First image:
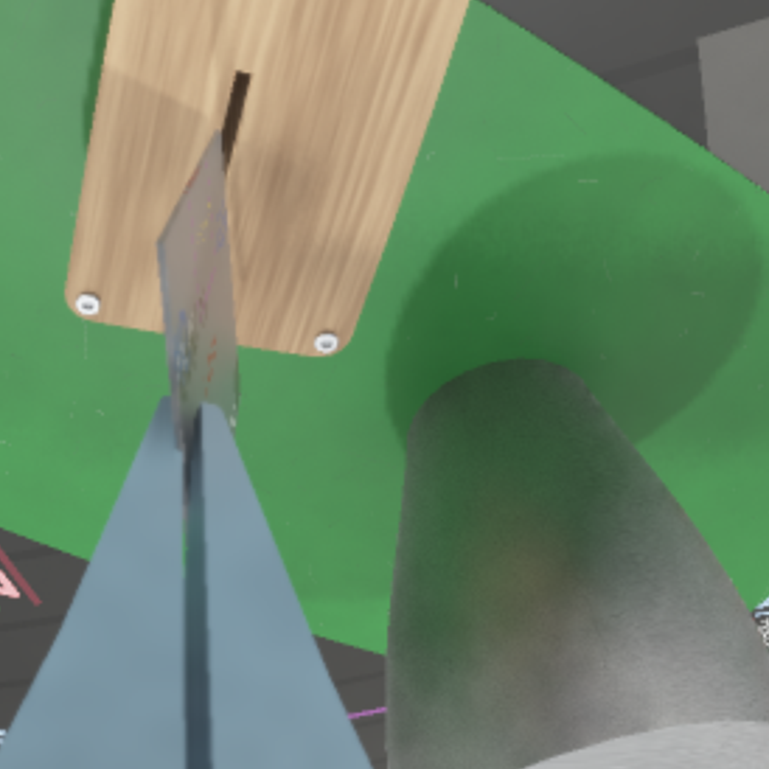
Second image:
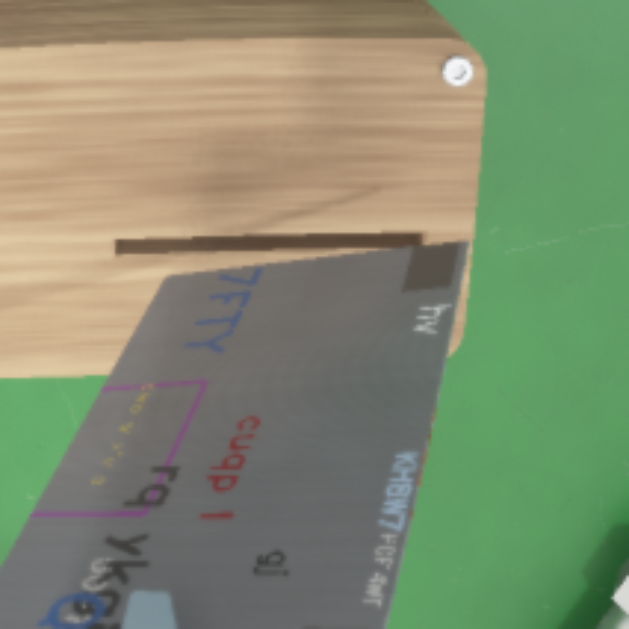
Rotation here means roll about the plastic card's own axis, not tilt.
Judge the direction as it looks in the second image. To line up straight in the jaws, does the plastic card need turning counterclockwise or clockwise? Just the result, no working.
clockwise
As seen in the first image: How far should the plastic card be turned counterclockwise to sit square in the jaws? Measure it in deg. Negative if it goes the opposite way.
-19.3
